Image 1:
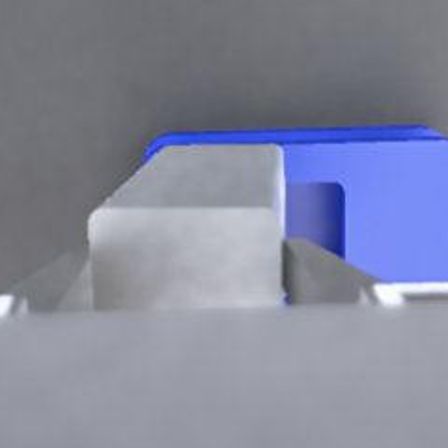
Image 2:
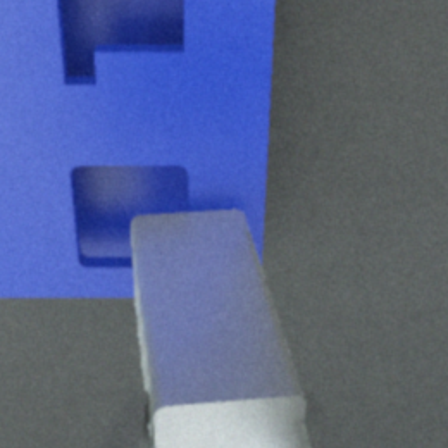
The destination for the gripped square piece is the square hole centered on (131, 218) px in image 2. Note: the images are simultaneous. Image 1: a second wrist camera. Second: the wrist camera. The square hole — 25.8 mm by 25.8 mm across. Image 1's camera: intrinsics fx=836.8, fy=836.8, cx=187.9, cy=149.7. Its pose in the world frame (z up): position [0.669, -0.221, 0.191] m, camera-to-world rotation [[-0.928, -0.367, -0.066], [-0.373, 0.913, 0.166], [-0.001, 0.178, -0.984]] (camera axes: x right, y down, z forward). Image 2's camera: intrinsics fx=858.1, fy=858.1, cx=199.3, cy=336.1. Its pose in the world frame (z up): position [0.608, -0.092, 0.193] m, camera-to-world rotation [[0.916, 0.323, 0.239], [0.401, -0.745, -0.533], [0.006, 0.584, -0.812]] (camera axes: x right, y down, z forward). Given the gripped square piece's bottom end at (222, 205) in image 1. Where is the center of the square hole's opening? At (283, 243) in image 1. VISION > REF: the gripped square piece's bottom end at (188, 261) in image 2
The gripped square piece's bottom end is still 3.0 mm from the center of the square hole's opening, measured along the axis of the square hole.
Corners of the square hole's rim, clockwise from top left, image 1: (220, 185), (345, 181), (344, 299), (223, 303)
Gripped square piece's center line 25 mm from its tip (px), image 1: (211, 235)
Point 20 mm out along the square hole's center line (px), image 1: (295, 273)
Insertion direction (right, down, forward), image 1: [0.00, -0.18, 0.98]
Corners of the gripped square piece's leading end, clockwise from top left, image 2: (130, 215), (245, 209), (241, 302), (135, 309)
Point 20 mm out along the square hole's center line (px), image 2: (125, 264)
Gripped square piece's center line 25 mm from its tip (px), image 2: (202, 327)
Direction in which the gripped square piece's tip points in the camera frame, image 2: [-0.12, -0.61, 0.78]
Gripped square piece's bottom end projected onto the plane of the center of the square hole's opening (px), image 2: (188, 254)
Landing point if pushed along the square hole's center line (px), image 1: (221, 202)
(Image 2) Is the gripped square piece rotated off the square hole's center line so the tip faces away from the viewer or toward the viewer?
Toward
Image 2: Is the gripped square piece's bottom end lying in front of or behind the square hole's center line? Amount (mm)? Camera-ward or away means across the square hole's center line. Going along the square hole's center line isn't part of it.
8 mm behind
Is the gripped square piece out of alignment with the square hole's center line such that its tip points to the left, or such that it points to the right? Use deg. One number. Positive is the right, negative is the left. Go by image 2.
-7
